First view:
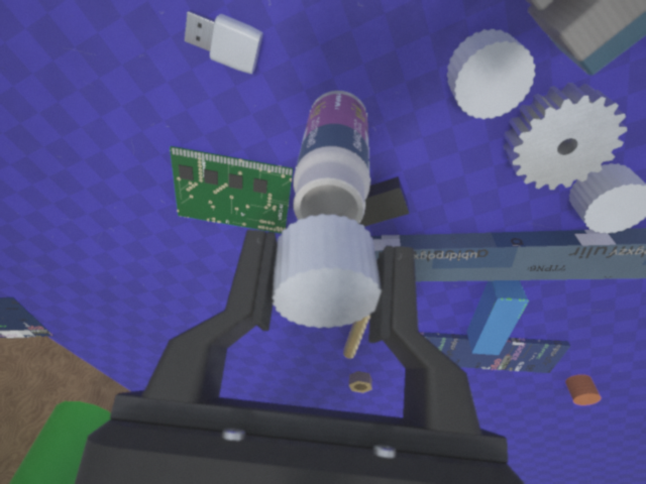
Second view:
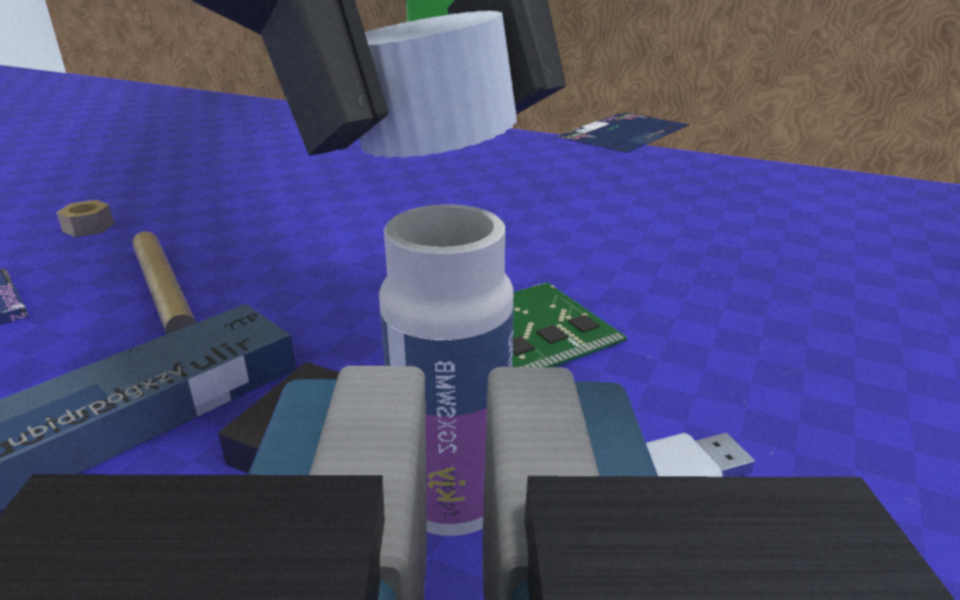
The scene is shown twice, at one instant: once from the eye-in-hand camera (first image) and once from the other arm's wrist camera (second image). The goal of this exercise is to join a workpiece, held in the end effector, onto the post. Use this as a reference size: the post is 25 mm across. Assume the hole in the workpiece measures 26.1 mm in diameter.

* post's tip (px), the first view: (328, 209)
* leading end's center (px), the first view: (324, 249)
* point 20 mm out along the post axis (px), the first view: (324, 247)
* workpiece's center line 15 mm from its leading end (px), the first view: (326, 288)
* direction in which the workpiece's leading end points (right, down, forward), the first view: [-0.04, -0.75, 0.66]
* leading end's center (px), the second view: (438, 131)
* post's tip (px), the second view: (444, 225)
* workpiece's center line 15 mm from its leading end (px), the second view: (423, 51)
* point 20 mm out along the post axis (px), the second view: (441, 129)
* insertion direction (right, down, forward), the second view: [0.00, 0.87, 0.49]
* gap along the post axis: 19.4 mm
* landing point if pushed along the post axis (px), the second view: (441, 224)
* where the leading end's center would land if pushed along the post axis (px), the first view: (328, 211)
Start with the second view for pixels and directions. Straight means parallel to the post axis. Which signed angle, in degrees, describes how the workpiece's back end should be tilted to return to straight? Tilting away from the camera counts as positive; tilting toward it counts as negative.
-2°
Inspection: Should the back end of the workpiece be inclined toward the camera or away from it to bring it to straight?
The back end should be inclined 2° toward the camera.
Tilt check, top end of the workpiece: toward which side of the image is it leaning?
Left
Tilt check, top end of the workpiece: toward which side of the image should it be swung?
Right
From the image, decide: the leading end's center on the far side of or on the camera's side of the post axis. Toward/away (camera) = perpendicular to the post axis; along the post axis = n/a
far side
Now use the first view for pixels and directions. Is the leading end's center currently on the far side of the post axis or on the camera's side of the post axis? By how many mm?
far side, 1.1 mm
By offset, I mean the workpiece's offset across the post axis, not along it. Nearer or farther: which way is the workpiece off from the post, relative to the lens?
Farther
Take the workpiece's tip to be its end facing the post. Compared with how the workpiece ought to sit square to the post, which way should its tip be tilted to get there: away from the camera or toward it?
Away from the camera
